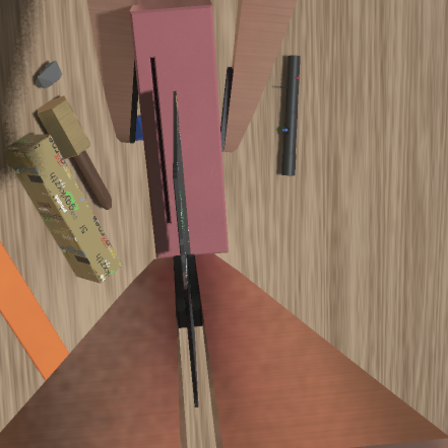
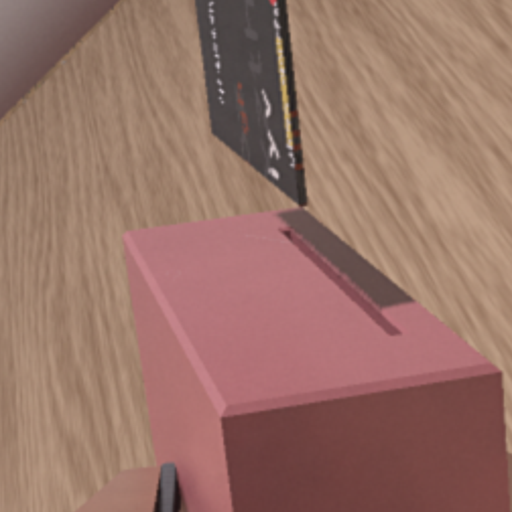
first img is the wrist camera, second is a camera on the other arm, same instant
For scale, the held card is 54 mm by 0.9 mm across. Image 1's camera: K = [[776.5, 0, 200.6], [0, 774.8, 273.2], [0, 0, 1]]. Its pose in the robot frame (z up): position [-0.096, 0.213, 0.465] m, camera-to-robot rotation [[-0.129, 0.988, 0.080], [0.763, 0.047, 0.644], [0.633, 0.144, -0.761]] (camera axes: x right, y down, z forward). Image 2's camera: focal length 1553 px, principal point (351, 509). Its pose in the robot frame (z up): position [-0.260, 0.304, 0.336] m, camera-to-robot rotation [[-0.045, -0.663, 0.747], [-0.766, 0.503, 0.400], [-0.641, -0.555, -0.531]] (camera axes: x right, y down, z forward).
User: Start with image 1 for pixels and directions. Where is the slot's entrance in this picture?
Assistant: (160, 144)
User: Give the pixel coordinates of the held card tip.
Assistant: (182, 177)
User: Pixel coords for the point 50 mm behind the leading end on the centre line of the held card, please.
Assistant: (184, 237)
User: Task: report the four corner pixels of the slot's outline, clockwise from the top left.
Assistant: (150, 61), (154, 61), (170, 220), (166, 220)
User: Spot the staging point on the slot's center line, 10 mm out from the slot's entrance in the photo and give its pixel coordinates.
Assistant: (160, 153)
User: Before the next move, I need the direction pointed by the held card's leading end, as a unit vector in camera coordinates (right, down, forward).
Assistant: [-0.03, -0.41, 0.91]
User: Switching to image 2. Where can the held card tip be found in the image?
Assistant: (253, 165)
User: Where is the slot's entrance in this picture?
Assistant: (334, 273)
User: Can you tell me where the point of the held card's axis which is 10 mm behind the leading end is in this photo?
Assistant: (242, 73)
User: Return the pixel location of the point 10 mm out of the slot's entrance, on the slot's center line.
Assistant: (325, 182)
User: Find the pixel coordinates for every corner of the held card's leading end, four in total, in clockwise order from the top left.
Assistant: (213, 136), (220, 135), (305, 204), (296, 205)
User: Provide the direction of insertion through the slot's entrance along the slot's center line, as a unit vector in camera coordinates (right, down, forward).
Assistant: [0.09, 0.92, 0.38]
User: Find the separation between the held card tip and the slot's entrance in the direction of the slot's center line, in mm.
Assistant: 11 mm
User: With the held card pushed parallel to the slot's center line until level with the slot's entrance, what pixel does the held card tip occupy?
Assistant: (264, 265)
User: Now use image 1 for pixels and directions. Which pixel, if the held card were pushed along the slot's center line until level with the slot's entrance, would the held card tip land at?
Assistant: (182, 167)
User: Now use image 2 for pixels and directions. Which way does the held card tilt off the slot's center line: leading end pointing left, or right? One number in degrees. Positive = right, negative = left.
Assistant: 0
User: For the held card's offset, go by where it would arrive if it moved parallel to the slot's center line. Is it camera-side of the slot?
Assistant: No.
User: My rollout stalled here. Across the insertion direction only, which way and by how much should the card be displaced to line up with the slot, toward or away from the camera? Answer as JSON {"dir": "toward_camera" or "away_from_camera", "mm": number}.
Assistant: {"dir": "toward_camera", "mm": 7}
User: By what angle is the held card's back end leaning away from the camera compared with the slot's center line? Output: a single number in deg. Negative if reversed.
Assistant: 0
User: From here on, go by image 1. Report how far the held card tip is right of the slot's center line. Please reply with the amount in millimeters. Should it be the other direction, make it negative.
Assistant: 7
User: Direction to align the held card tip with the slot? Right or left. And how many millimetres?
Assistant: Left, 7 mm
